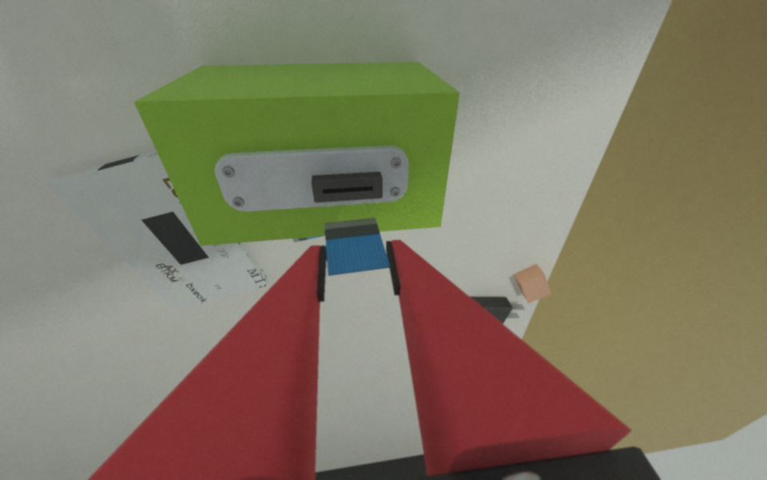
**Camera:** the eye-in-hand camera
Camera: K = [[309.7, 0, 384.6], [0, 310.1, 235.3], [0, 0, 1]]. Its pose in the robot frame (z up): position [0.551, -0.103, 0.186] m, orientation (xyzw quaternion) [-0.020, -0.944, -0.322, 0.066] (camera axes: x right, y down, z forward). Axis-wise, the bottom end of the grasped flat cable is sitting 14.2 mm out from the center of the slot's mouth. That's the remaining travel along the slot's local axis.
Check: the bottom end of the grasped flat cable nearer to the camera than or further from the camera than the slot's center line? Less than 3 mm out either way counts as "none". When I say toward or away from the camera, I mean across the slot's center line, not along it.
further
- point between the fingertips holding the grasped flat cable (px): (356, 247)

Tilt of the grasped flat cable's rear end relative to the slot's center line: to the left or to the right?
right

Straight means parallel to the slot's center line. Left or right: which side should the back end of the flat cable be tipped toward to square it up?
Left

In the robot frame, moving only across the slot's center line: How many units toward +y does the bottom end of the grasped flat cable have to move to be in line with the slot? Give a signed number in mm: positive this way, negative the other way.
-5
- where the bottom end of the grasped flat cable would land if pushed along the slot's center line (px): (348, 201)

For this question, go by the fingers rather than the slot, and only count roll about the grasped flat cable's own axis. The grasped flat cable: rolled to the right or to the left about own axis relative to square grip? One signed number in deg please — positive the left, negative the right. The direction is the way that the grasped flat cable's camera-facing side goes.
0
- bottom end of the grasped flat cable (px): (350, 221)

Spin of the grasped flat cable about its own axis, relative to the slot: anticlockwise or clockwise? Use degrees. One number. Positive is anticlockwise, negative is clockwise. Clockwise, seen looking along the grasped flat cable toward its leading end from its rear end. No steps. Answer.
0

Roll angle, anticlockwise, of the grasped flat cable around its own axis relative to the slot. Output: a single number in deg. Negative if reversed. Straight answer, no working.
0
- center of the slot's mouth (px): (348, 190)

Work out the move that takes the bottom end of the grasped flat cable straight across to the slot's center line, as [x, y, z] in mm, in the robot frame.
[-0.2, -4.9, 0.0]

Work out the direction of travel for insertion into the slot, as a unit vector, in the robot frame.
[0.00, 0.00, -1.00]
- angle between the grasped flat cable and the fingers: 5°
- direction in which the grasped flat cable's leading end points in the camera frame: [-0.19, -0.60, 0.78]

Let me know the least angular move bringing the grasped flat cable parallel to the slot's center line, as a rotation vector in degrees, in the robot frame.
[0, 3, 0]
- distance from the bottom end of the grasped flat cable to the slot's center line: 5 mm
